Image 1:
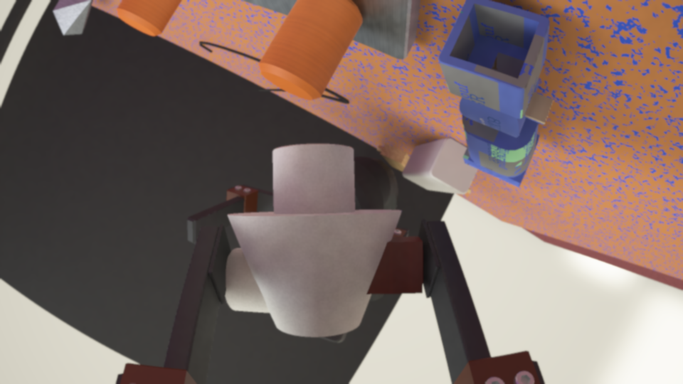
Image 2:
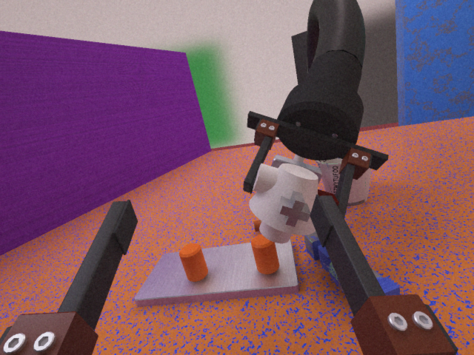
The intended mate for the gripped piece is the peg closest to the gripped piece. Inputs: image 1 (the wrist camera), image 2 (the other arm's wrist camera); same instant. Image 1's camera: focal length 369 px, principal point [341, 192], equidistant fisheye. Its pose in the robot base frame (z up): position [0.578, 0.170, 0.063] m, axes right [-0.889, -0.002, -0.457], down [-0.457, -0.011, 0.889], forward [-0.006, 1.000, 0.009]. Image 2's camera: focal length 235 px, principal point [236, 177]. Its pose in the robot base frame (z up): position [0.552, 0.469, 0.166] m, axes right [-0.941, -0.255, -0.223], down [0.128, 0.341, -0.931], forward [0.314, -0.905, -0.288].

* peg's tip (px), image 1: [286, 86]
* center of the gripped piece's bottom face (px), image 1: [313, 150]
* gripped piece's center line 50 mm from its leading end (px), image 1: [317, 296]
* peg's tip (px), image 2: [262, 239]
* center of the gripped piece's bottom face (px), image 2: [274, 233]
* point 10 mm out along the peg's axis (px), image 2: [259, 230]
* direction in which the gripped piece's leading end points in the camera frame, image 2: [-0.26, 0.89, 0.37]
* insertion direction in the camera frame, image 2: [0.22, 0.93, 0.29]
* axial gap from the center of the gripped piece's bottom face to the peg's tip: 13.5 mm
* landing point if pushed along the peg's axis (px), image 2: [277, 246]
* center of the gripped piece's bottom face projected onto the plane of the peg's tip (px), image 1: [331, 115]

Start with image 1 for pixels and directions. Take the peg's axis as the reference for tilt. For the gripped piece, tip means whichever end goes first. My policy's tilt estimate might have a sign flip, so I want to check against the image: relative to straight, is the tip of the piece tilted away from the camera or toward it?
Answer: The tip is tilted away from the camera.

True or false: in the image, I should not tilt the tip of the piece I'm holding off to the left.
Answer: True

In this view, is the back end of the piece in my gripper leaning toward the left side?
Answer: No

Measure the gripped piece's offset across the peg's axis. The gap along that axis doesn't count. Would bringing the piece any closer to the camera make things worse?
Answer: No

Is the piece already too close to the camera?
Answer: No

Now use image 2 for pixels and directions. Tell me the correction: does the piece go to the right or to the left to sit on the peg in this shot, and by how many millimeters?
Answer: To the left, 12.0 millimeters

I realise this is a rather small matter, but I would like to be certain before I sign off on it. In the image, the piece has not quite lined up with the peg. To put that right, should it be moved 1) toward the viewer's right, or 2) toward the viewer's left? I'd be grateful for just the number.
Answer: 2
